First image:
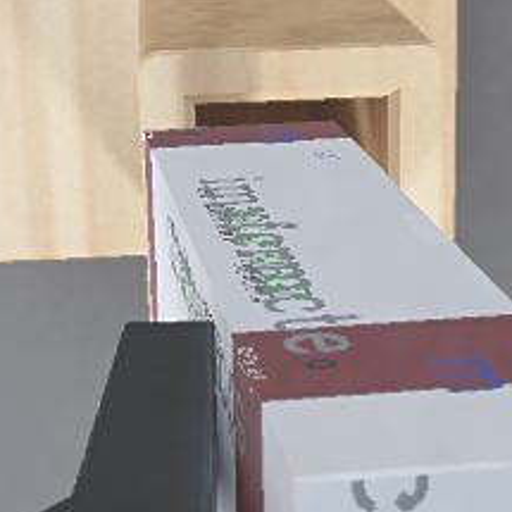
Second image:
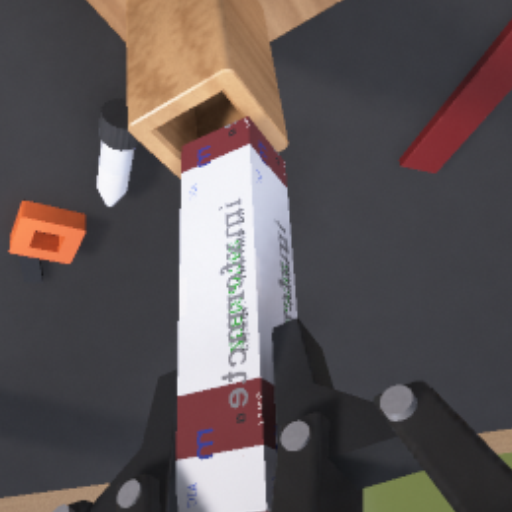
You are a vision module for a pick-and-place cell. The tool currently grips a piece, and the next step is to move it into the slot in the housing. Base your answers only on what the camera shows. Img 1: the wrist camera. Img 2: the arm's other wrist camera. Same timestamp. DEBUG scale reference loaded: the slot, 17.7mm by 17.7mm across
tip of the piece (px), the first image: (241, 218)
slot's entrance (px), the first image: (294, 197)
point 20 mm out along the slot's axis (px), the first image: (315, 255)
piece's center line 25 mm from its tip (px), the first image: (287, 300)
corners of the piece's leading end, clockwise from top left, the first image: (143, 129), (332, 120), (334, 302), (151, 313)
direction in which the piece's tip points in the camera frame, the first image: [-0.14, -0.33, 0.93]
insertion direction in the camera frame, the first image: [-0.06, -0.34, 0.94]
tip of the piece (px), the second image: (234, 153)
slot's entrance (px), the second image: (210, 138)
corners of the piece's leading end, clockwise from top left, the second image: (181, 145), (248, 114), (285, 161), (222, 186)
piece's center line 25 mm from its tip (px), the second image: (237, 249)
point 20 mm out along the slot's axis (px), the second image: (218, 206)
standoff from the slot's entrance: 0.0077 m
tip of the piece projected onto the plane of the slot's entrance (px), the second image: (231, 128)
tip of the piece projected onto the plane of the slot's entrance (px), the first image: (236, 197)
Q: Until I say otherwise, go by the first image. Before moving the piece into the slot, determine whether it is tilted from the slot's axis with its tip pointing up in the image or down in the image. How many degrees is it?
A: 0°
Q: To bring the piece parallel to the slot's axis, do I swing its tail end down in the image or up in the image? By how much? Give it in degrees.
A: 0°
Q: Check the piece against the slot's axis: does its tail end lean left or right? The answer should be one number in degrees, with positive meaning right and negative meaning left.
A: 5
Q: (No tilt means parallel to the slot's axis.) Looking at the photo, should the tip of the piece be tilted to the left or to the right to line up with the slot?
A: To the right.
